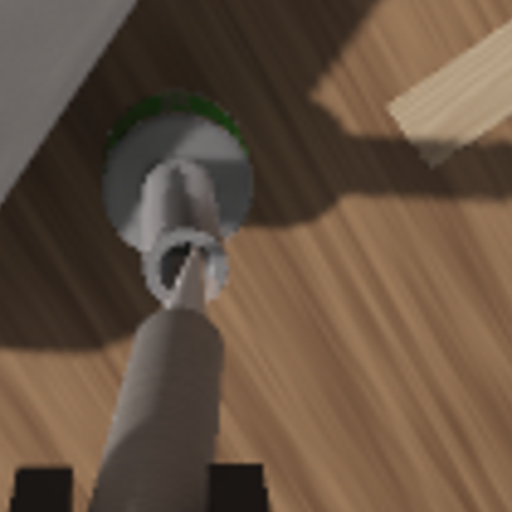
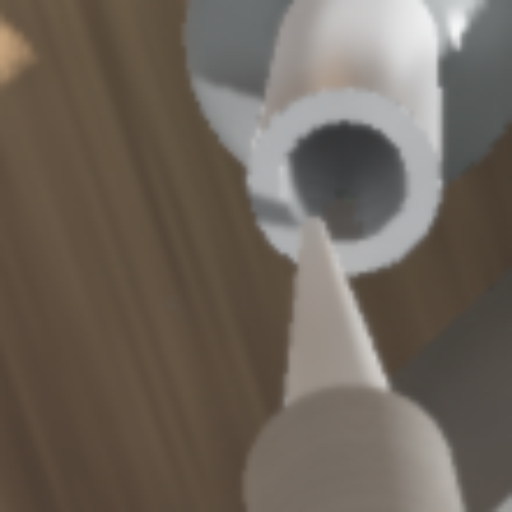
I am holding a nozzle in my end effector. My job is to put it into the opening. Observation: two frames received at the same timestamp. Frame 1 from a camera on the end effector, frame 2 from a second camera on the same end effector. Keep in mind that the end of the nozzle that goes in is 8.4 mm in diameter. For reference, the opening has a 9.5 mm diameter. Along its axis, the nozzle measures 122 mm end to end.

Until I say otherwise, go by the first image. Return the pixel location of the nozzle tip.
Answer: (196, 251)
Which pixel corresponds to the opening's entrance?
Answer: (186, 268)
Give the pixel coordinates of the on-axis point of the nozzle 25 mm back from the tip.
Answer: (188, 296)
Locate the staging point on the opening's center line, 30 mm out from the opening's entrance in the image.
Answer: (192, 332)
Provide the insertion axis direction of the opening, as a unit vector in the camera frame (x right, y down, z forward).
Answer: [-0.04, -0.21, 0.98]
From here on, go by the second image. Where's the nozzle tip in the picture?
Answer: (312, 227)
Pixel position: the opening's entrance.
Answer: (344, 182)
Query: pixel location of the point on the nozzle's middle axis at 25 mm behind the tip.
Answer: (329, 342)
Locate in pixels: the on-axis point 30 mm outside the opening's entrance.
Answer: (333, 294)
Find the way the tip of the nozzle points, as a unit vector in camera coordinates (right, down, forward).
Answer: [-0.11, -0.25, 0.96]
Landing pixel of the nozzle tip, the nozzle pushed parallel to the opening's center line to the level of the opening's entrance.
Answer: (313, 222)
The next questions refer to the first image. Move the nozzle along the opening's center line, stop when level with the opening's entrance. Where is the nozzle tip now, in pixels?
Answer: (195, 249)
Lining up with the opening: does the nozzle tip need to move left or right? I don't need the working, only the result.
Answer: Left
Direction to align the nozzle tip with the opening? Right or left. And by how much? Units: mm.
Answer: 2.0 mm left
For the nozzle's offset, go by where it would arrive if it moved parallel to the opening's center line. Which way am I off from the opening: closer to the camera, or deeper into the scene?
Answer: Closer to the camera.
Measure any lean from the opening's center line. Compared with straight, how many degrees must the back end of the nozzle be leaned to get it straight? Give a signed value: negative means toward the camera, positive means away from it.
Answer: +3°
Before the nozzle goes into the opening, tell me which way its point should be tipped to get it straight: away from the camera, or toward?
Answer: Toward
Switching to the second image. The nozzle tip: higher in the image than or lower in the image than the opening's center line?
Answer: Lower
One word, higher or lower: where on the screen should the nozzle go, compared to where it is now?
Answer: higher
